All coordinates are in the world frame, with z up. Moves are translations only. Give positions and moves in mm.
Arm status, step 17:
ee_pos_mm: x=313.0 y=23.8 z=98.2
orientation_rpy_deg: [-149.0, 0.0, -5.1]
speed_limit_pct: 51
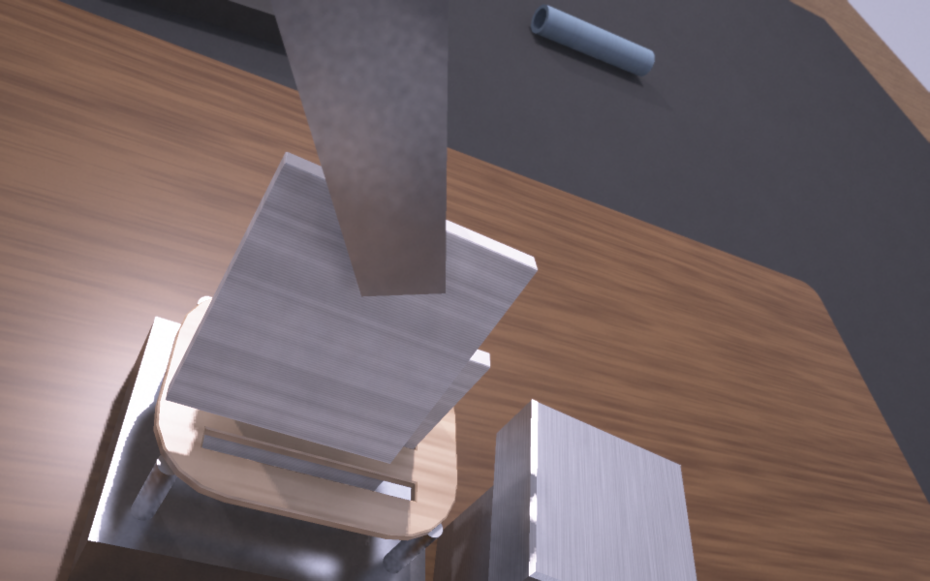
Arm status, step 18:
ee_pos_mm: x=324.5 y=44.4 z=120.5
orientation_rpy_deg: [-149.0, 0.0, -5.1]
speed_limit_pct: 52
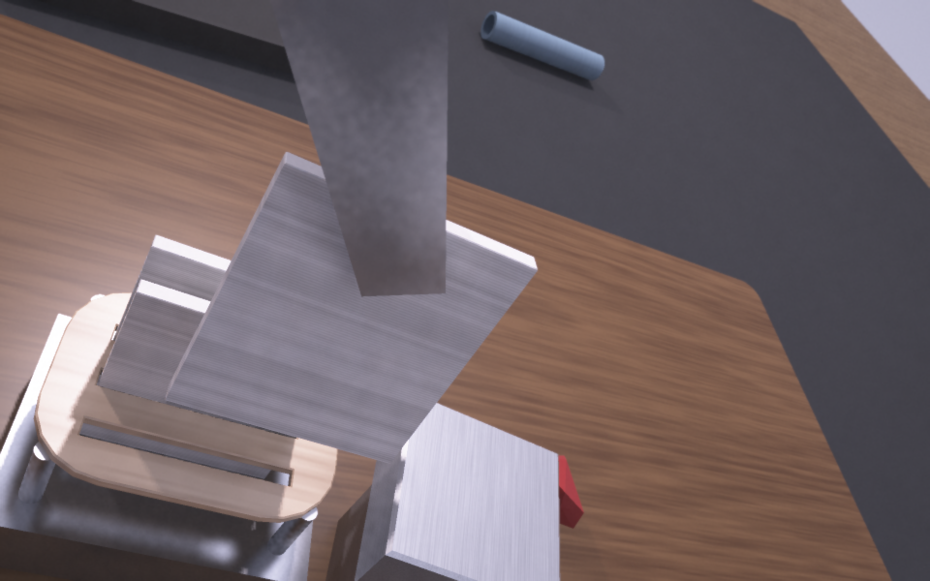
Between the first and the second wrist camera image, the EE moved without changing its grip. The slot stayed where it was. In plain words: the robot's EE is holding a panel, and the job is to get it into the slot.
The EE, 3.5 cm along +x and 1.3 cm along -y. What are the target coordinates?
x=359.5 y=31.4 z=120.5
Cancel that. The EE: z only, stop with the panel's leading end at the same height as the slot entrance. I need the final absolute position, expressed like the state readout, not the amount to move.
x=324.5 y=44.4 z=88.2
